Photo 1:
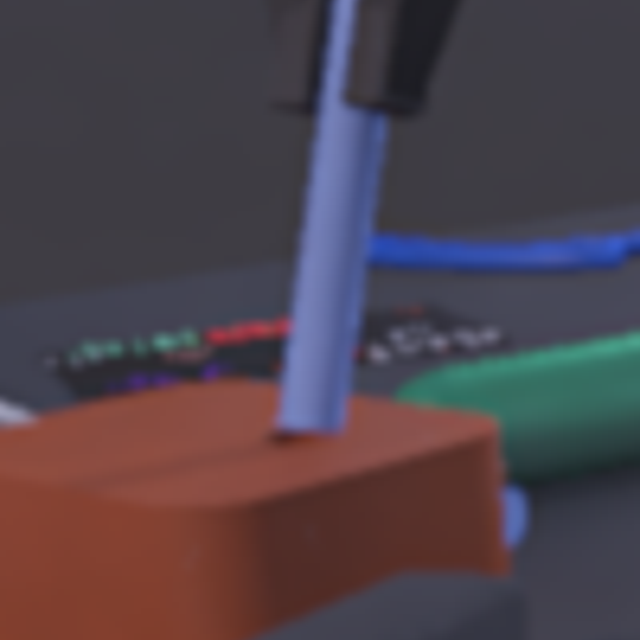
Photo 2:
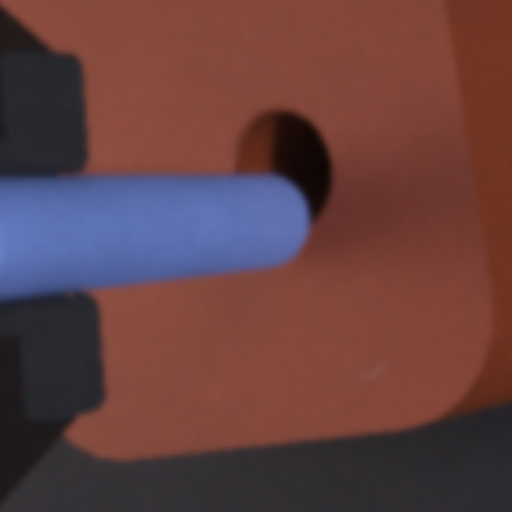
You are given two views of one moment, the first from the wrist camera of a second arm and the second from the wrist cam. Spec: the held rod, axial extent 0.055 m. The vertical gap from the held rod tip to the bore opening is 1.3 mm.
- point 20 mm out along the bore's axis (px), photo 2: [126, 184]
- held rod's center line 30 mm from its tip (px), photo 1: [343, 190]
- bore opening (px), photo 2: [280, 171]
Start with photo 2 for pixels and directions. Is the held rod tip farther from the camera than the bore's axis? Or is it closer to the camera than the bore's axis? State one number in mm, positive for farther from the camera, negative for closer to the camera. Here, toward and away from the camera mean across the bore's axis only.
1
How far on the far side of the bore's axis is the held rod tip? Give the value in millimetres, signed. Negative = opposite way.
1
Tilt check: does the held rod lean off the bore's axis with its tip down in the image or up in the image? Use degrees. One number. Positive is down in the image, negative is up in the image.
1.2
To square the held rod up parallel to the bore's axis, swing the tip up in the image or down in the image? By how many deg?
up, 1.2°
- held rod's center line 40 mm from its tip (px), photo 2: [54, 235]
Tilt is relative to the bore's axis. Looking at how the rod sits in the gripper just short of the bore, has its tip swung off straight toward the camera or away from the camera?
Its tip has swung 16.5° away from the camera.
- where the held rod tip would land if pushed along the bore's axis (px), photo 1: [311, 438]
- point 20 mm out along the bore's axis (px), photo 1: [286, 276]
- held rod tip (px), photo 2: [264, 221]
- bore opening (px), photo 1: [300, 433]
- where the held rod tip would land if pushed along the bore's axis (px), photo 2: [273, 220]
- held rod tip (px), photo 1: [310, 428]
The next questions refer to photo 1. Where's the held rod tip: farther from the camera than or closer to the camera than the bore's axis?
closer
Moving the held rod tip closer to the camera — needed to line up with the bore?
no
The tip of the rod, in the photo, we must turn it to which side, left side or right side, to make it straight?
right
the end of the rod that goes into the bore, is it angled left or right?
left
